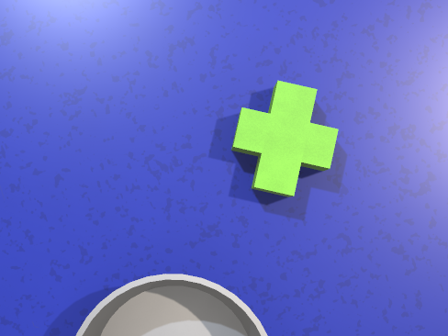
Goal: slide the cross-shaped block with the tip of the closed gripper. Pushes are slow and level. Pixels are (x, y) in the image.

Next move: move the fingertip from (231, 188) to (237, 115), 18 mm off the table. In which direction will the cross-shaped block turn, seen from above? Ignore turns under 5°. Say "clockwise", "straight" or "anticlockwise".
clockwise
